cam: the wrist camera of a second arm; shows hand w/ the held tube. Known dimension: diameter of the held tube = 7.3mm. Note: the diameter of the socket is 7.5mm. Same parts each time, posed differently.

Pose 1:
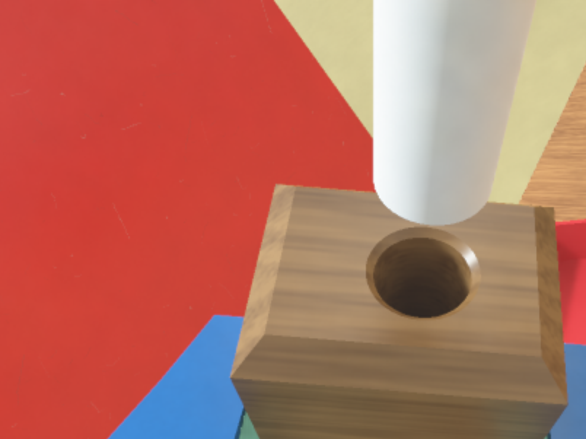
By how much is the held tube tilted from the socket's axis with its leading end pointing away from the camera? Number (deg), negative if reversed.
0

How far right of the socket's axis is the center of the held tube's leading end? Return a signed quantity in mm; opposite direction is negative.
0.0

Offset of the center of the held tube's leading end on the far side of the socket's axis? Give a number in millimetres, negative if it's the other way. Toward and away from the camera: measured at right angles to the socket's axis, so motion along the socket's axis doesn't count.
0.0

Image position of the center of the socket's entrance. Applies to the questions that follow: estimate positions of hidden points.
(423, 271)

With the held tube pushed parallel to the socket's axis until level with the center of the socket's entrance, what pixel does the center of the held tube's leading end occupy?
(422, 270)

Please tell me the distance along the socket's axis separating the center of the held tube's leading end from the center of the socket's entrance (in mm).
9.3

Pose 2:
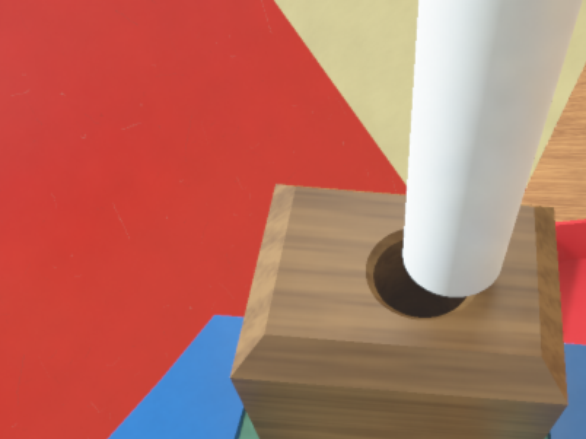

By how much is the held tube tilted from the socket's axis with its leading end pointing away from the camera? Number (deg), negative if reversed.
0

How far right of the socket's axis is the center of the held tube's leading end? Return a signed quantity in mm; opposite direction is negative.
2.0

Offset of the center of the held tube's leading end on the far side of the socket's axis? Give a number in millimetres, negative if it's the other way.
0.5

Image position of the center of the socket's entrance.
(423, 271)

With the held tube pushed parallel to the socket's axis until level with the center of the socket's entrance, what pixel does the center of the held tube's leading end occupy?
(450, 270)

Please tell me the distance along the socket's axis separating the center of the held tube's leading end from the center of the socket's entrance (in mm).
1.7

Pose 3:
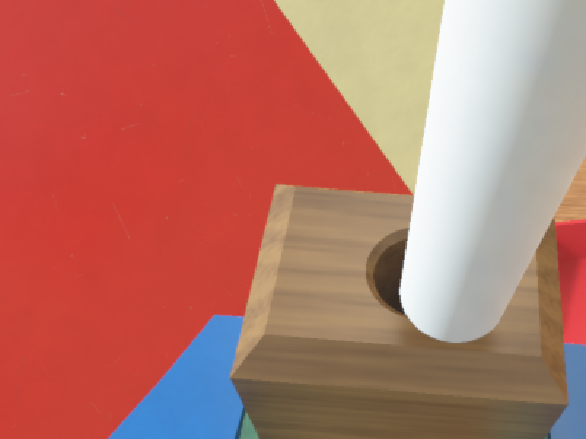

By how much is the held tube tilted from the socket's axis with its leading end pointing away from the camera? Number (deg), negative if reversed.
5

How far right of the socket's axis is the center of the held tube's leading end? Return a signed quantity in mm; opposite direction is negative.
2.4

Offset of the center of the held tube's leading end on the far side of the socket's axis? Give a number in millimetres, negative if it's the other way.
-3.4

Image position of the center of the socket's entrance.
(423, 271)

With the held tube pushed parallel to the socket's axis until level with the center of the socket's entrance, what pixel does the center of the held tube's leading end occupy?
(449, 314)

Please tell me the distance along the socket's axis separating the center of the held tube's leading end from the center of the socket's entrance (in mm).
2.6

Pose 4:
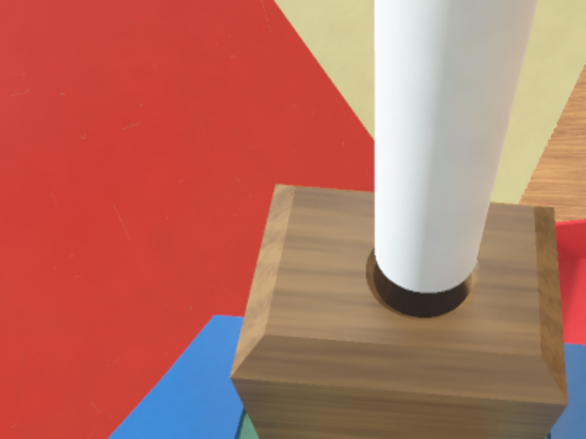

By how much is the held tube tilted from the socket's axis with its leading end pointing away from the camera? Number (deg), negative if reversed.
0

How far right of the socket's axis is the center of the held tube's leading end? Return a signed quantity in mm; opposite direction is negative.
0.0

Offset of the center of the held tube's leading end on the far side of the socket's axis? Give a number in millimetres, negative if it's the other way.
0.0

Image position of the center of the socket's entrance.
(423, 271)

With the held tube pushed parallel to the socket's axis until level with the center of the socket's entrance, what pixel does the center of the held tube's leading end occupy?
(423, 271)

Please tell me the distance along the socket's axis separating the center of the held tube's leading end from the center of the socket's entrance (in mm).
2.5

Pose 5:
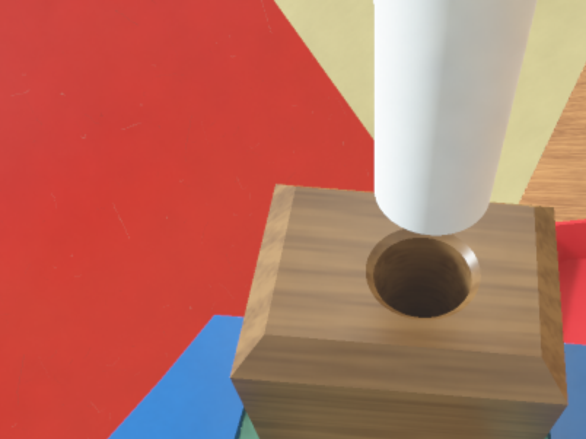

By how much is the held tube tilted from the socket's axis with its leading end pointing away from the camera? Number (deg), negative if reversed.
0

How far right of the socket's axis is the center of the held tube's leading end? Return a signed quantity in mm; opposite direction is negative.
0.0

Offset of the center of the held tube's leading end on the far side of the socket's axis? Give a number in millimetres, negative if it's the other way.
0.0

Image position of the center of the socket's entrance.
(423, 271)

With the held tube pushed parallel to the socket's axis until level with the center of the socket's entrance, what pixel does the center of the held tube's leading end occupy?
(423, 271)

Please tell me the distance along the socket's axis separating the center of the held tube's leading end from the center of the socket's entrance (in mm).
8.5

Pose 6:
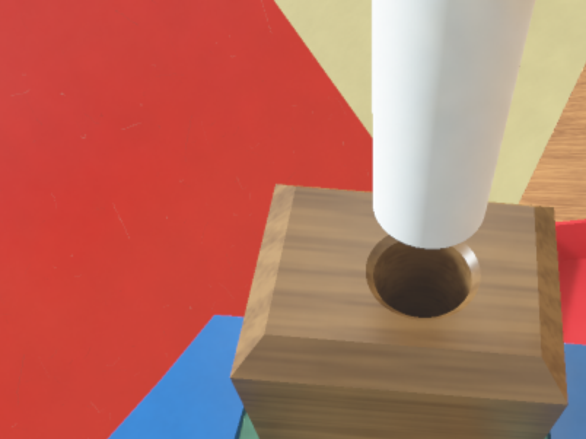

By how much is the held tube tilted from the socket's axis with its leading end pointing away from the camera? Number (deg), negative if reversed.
0

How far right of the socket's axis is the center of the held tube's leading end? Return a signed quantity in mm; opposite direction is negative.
-0.1

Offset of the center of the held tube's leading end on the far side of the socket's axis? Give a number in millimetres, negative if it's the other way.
0.0

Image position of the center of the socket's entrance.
(423, 271)

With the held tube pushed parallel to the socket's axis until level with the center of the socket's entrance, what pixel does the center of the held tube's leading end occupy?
(421, 271)

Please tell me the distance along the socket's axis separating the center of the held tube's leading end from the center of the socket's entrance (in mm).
7.2

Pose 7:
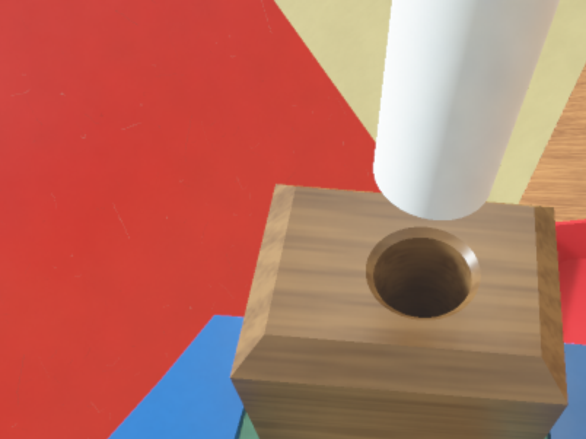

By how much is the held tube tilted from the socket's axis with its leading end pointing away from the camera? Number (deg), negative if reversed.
0

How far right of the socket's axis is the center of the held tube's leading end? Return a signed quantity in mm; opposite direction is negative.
-0.1

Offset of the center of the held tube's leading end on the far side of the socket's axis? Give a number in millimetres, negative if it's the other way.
0.0

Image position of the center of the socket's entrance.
(423, 271)

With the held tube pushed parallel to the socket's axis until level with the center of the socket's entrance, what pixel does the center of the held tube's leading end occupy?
(422, 271)

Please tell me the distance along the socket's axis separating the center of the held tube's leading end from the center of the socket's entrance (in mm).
9.9
